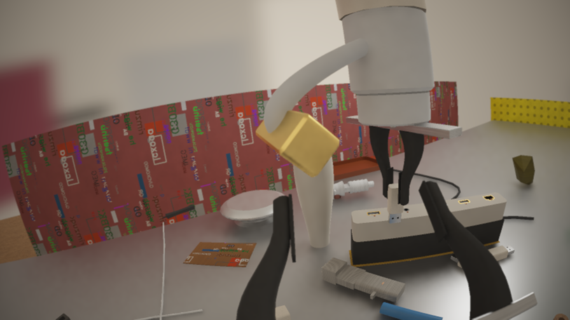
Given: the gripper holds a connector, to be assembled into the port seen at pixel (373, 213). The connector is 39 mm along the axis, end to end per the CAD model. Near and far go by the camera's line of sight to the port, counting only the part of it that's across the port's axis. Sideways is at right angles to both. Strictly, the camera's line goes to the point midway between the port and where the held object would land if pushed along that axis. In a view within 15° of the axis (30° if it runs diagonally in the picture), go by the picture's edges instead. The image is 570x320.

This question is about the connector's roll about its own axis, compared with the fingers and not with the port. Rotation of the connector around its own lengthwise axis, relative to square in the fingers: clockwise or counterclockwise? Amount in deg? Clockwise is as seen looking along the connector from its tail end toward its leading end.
Unclear from this view: somewhere between 43° clockwise and 4° clockwise. A closer look or another angle would help.
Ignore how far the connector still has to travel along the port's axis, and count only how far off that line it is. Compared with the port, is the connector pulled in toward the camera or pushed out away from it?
Pulled in
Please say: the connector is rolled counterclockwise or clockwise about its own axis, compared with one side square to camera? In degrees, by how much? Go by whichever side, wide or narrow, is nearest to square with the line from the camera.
Hard to tell from this view: probably between 1° counterclockwise and 40° counterclockwise. A closer look or another angle would help.
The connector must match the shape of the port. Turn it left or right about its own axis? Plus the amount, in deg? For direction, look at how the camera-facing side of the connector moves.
Can't tell exactly from this view: somewhere between 28° left and 12° right. I'd look again from closer, or from another side.
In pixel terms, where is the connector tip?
(394, 221)
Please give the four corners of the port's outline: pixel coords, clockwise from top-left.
(367, 212), (379, 211), (379, 213), (368, 215)
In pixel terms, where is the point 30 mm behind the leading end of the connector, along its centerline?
(396, 194)
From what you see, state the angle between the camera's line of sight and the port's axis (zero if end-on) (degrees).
59°
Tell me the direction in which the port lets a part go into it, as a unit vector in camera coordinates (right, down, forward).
[0.13, 0.94, 0.31]
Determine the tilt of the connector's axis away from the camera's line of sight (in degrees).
58°
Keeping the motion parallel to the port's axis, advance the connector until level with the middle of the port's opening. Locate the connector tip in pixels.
(394, 222)
